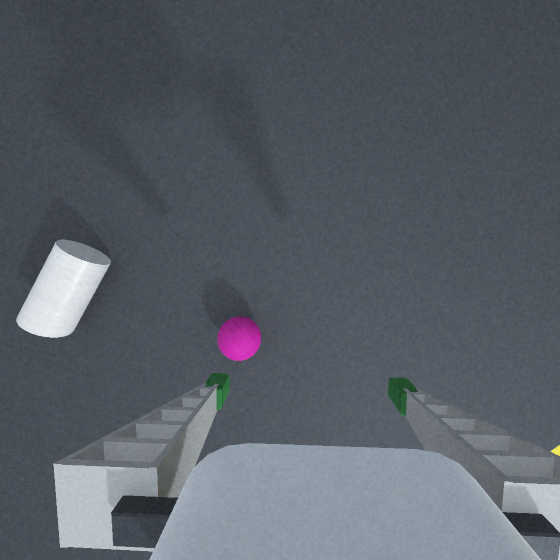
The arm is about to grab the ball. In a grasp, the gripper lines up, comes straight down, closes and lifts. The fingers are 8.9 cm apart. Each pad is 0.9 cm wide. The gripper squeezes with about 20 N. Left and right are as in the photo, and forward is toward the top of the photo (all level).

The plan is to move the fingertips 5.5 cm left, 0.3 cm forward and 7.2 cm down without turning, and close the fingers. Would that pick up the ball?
Yes.
